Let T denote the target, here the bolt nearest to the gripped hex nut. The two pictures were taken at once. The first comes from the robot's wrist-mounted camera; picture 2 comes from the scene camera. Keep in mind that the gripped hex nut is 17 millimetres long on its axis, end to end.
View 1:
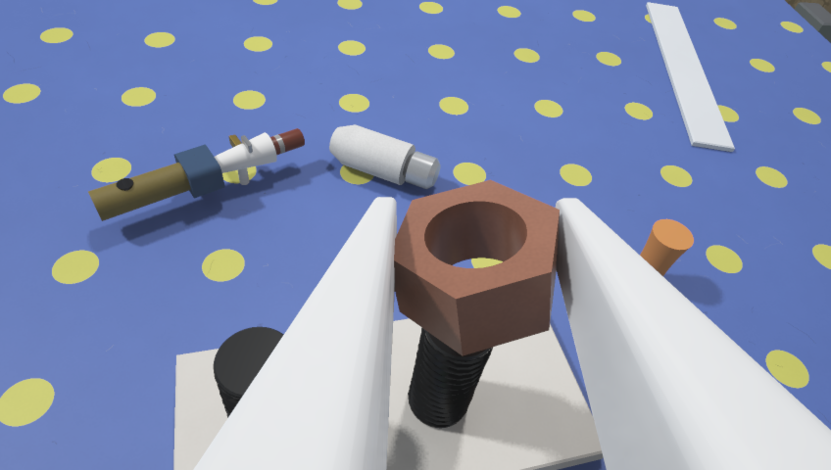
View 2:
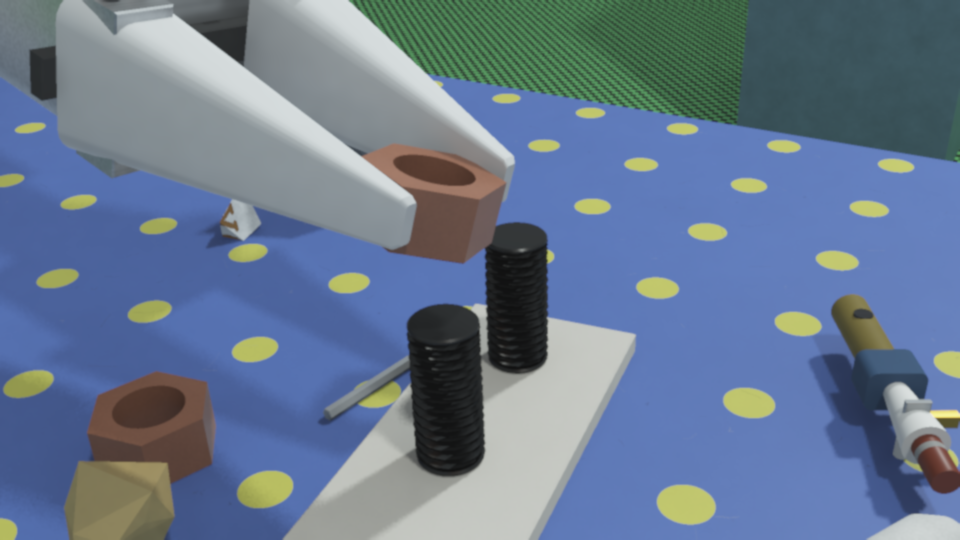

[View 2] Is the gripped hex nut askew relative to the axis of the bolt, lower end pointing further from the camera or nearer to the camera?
Nearer

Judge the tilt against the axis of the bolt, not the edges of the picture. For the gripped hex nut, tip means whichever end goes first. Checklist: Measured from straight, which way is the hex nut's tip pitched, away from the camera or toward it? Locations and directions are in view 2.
The tip is pitched 4° toward the camera.
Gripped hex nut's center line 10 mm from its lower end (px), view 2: [428, 196]
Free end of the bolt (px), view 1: [460, 326]

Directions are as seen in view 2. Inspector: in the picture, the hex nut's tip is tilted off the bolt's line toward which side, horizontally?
Left

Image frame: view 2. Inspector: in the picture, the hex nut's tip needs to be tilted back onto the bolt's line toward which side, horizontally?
Right
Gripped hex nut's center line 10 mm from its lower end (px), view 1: [477, 257]
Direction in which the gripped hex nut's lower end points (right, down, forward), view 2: [-0.22, 0.89, 0.39]
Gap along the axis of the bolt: 24.3 mm
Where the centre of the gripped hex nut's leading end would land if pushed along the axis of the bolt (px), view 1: [461, 345]
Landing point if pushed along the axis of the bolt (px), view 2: [426, 314]

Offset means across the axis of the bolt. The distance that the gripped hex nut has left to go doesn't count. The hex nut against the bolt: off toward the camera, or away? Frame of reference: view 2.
away

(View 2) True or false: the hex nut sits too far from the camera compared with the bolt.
True
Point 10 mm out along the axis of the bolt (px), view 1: [467, 304]
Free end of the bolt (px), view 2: [442, 321]
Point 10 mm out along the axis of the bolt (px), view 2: [440, 288]
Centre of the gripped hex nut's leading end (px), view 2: [420, 232]
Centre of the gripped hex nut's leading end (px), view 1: [479, 290]

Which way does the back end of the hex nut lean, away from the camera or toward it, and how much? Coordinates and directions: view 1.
Away from the camera, 4 degrees.

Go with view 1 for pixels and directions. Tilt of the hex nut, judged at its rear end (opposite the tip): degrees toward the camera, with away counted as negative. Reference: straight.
-4°

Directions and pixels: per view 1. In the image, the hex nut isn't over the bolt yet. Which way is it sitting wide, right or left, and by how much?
Right, 1.6 mm

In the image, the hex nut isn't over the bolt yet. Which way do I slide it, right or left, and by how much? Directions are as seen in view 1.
Left, 1.6 mm
